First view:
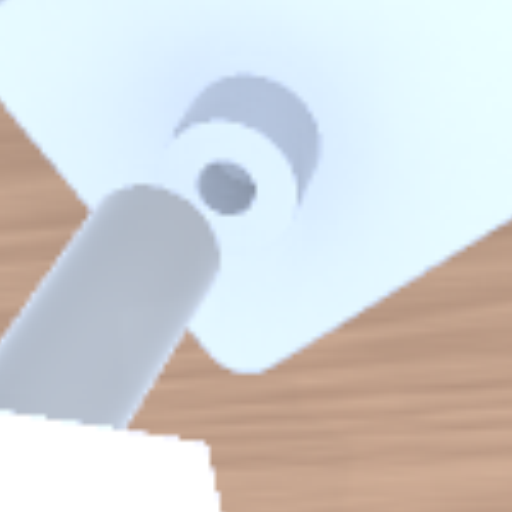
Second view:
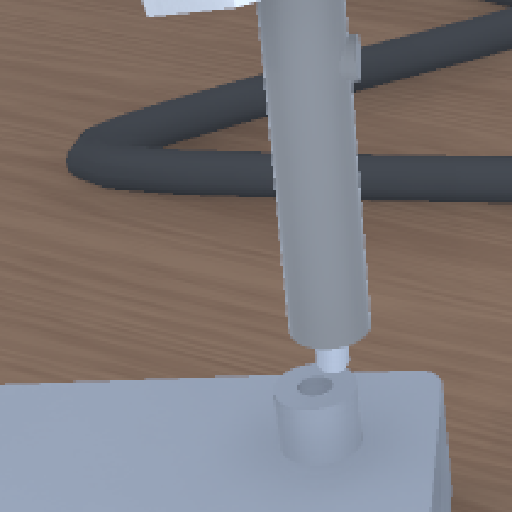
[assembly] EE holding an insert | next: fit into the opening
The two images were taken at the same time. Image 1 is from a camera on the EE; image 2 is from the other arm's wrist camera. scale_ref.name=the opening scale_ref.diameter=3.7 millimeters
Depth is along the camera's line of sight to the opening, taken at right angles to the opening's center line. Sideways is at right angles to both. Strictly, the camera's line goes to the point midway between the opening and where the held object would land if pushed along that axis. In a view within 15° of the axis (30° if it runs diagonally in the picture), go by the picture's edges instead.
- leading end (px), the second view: [333, 365]
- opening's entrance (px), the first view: [226, 188]
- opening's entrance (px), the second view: [315, 386]
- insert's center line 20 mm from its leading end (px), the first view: [75, 366]
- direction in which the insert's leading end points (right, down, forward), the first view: [0.25, -0.56, 0.79]
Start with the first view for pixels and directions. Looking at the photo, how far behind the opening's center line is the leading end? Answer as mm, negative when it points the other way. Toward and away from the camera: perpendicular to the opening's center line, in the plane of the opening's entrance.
+1.7
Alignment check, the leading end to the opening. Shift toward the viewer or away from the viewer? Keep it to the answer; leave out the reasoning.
toward
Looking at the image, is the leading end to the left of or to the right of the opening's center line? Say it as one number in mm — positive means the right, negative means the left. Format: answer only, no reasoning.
-2.0
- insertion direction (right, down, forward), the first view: [0.21, -0.57, 0.79]
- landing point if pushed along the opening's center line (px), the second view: [336, 391]
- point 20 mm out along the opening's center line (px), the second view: [295, 220]
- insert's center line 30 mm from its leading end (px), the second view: [311, 113]
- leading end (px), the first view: [174, 215]
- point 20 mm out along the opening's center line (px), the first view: [145, 340]
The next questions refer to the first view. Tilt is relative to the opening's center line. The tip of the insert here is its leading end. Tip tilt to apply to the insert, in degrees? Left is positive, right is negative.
+2.3°
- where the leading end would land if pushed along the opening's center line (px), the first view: [187, 193]
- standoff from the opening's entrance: 3.1 mm
